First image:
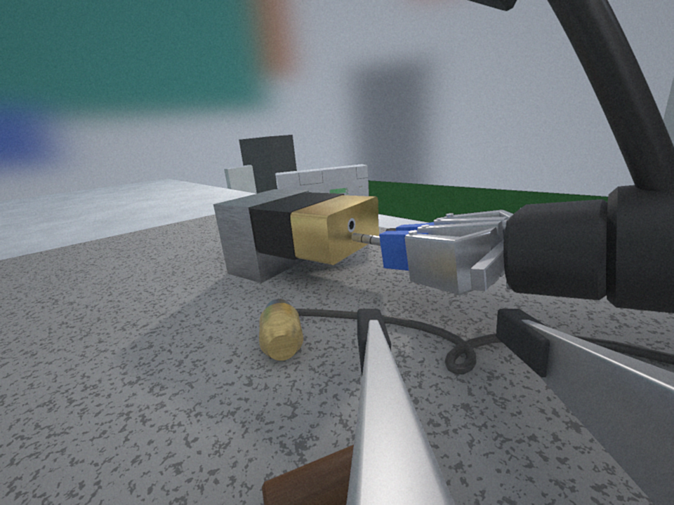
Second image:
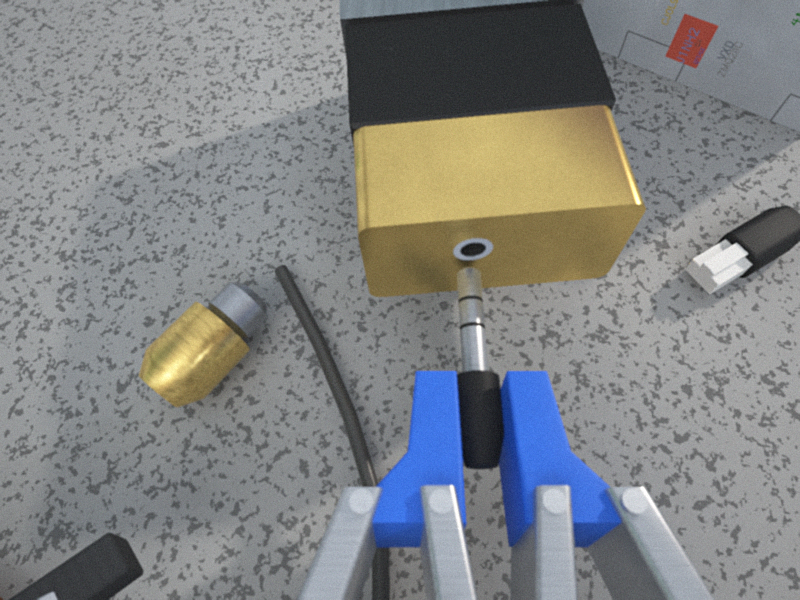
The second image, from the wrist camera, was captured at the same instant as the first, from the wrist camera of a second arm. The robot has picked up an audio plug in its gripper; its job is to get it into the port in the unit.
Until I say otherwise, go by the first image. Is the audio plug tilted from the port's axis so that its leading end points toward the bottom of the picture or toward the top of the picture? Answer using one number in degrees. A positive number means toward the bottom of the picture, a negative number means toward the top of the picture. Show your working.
Leading end at [353, 236]
20 mm back along its center line: [376, 240]
If it were straight, that would be at [377, 239]
The difference has a component of 0.9 px toward the bottom of the picture
At about 1.45 px/mm, that's 0.9 / 1.45 = 0.6 mm
Its tail end leans asin(0.6 / 20) = 2° that way, so its leading end points toward the top of the picture
Final answer: -2
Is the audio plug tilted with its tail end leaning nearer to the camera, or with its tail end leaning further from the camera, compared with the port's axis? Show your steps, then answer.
If it were straight, the audio plug would be seen about 58° from end-on
It's seen about 54° from end-on
Its tail end leans 58 - 54 = 4° nearer to the camera, so its leading end points further from the camera
Final answer: Nearer
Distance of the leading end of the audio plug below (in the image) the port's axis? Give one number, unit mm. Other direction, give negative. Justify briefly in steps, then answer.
Leading end at [353, 236], port at [351, 225]
Gap along the axis ≈ 1.4 mm
Pushed straight in, it lands at [351, 236]
Its miss has a component of 11.2 px toward the bottom of the picture
Scale that way ≈ 1.38 px/mm
Offset = 11.2 / 1.38 = 8.1 mm
Final answer: 8.1
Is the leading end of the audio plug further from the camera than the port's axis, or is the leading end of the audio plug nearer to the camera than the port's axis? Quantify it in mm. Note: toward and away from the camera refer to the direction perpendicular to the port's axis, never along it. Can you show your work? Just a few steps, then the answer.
The first image: leading end at [353, 236], port at [351, 225]
The second image: leading end at [468, 271], port at [473, 249]
Let g be the gap along the axis, d the offset away from the first image's camera, and s the offset downward in the first image
s ≈ 8.2 mm
In the first image it looks 2.2 mm out along the axis: 0.84 g + 0.54 d - 0.01 s = 2.2
In the second image it looks -2.1 mm across the axis (right is positive): 0.88 d - 0.48 s = -2.1
Solving: g = 1.4 mm, d = 2.1 mm
Final answer: Further, 2.1 mm
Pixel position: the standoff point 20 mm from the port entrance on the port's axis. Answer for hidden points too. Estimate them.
[375, 227]
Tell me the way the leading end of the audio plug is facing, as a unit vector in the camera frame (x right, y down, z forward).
[-0.77, -0.16, 0.62]
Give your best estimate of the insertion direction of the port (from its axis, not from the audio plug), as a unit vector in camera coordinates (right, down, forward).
[-0.81, -0.13, 0.57]
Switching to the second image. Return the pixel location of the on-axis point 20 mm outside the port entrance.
[484, 320]
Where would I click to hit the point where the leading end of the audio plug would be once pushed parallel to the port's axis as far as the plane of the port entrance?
[467, 266]
